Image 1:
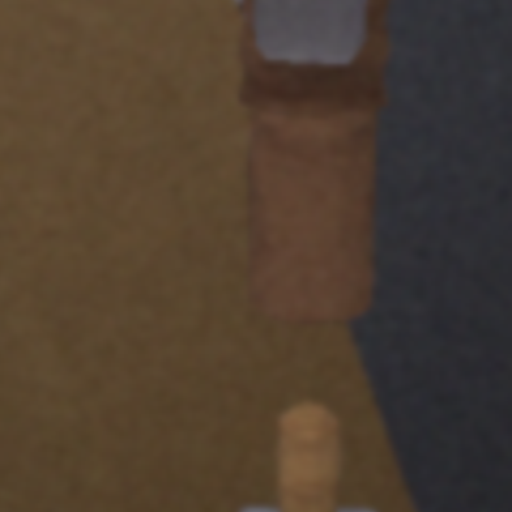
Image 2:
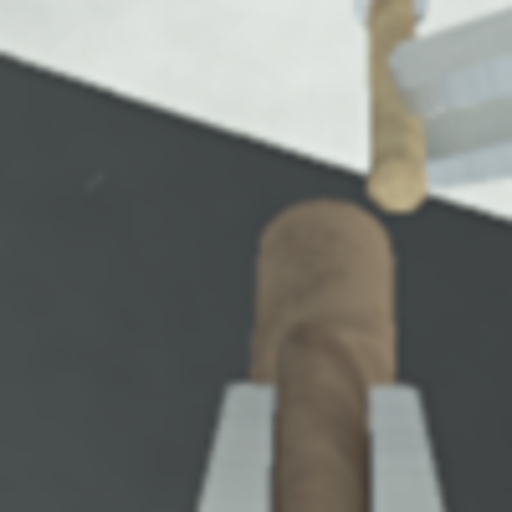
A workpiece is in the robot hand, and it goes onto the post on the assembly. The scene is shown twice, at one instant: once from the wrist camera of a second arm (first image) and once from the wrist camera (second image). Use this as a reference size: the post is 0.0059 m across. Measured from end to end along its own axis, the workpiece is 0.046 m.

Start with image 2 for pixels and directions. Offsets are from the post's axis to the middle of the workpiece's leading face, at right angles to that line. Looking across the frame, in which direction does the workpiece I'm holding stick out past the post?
To the left.

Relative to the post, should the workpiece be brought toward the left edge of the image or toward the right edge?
It should be brought toward the right edge.

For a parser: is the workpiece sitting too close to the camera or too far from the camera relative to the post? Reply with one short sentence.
It is too far from the camera.

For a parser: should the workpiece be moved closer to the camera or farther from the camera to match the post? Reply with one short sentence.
It should be moved closer to the camera.

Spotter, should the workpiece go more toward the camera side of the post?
Yes
